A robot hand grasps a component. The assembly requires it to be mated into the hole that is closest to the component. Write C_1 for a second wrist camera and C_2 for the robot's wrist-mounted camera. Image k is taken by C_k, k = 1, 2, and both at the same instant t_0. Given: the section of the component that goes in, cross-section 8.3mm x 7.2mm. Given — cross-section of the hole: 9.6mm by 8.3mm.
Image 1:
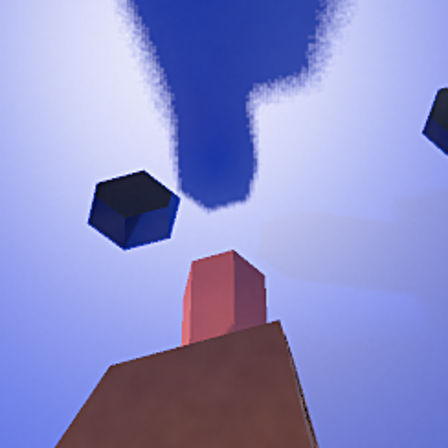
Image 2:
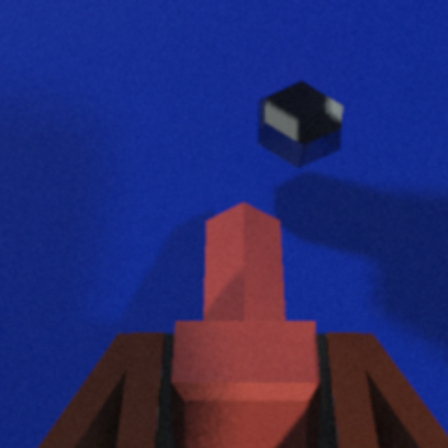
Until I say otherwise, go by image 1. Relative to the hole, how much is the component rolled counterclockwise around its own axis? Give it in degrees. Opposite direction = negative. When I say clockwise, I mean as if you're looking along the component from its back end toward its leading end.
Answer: 1
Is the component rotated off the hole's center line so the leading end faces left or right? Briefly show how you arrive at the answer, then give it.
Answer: Leading end at [223, 286]
10 mm back along its center line: [224, 340]
If it were straight, that would be at [228, 351]
The difference has a component of 4.0 px left
At about 10.94 px/mm, that's 4.0 / 10.94 = 0.4 mm
Its back end leans asin(0.4 / 10) = 2° that way, so its leading end points right
Final answer: Right
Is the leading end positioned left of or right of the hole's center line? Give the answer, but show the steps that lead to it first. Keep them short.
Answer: Leading end at [223, 286], hole at [133, 211]
Gap along the axis ≈ 10.6 mm
Pushed straight in, it lands at [219, 224]
Its miss has a component of 85.4 px right
Scale that way ≈ 9.91 px/mm
Offset = 85.4 / 9.91 = 8.6 mm
Final answer: Right
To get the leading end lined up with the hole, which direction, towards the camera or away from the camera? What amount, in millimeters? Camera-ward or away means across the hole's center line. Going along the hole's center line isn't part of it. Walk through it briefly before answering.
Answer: Image 1: leading end at [223, 286], hole at [133, 211]
Image 2: leading end at [243, 239], hole at [299, 125]
Let g be the gap along the axis, d the offset away from image 1's camera, and s the offset to the right in image 1
s ≈ 8.6 mm
In image 1 it looks 7.1 mm out along the axis: 0.56 g + 0.83 d - 0.04 s = 7.1
In image 2 it looks -2.8 mm across the axis (right is positive): -1.0 d - 0.1 s = -2.8
Solving: g = 10.4 mm, d = 1.9 mm
Final answer: Towards, 1.9 mm
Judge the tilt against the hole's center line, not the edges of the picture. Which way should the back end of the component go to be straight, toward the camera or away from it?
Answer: Away from the camera, by 8°.
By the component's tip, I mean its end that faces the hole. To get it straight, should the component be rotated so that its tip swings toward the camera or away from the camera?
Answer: Toward the camera
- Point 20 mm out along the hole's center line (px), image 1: [133, 333]
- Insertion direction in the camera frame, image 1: [-0.04, -0.65, 0.76]
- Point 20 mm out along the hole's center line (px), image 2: [277, 216]
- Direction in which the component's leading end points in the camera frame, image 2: [0.00, -0.55, 0.84]
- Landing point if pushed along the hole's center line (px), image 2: [256, 191]
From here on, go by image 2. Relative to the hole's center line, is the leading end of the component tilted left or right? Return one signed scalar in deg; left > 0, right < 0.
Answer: 8
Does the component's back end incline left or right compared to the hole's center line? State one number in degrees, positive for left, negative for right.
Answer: -8
